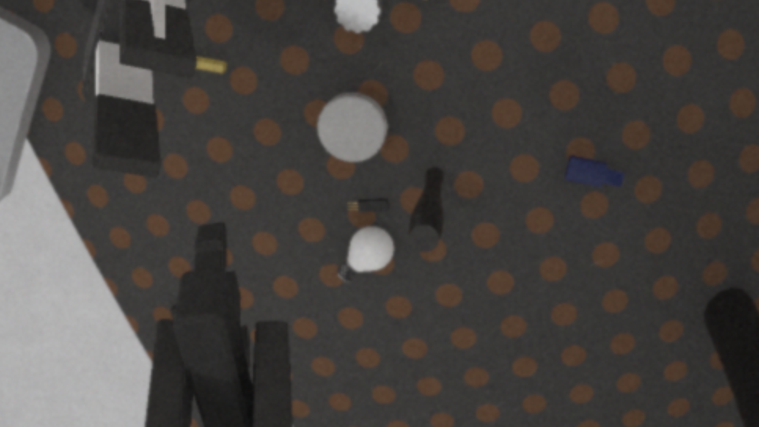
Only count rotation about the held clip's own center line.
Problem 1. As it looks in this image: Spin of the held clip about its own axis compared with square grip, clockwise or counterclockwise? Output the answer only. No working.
Counterclockwise
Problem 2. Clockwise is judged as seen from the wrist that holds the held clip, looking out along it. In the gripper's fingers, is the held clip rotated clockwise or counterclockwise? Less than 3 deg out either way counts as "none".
Counterclockwise
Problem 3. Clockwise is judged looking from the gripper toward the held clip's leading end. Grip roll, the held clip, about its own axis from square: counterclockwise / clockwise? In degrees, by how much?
Counterclockwise, 11 deg
